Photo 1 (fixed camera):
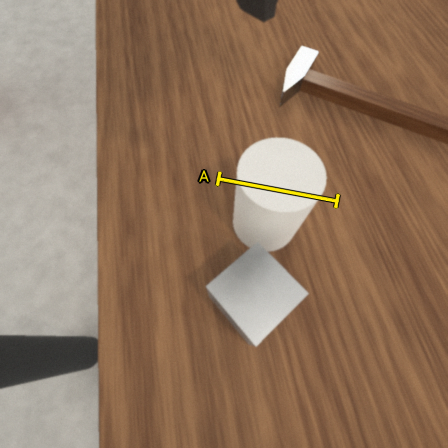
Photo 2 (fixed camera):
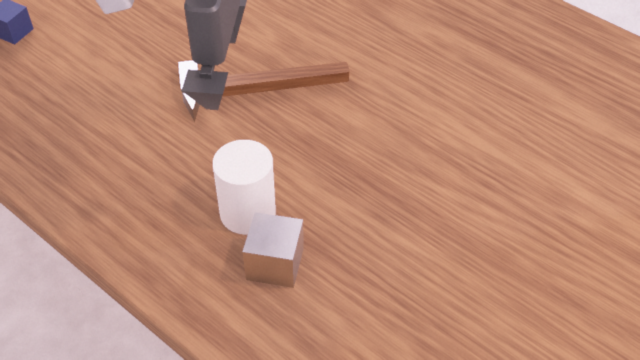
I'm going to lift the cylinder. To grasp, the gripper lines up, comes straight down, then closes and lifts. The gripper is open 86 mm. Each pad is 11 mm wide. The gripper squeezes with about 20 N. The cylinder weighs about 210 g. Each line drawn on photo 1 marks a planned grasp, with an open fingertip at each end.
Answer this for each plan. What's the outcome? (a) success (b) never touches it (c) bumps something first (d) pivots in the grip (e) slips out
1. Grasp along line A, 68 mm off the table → a
